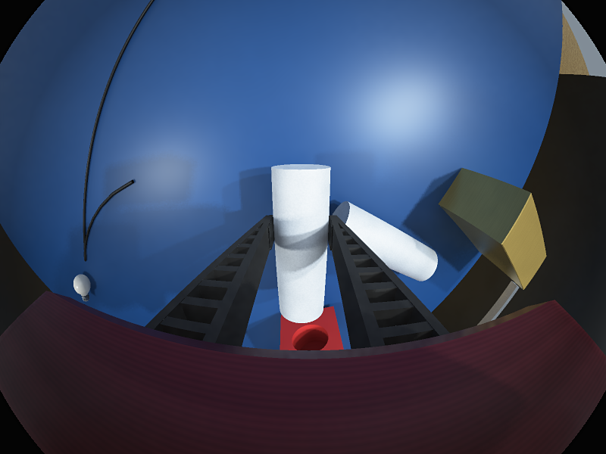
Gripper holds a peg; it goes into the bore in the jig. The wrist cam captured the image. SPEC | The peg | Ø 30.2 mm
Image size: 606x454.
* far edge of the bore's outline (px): [306, 325]
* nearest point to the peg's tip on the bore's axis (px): [300, 305]
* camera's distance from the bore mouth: 18.4 cm
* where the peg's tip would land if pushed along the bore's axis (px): [311, 340]
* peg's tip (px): [301, 307]
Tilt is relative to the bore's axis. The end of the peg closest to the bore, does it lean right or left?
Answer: It leans left.
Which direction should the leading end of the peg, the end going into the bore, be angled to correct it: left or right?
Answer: right
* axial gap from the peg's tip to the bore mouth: 41.3 mm
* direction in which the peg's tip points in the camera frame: [0.00, 0.93, 0.37]
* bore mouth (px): [310, 338]
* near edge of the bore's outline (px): [314, 352]
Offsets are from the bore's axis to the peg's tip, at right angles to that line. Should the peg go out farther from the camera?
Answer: Yes
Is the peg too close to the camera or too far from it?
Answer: Too close
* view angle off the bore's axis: 36 degrees
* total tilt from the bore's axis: 11 degrees
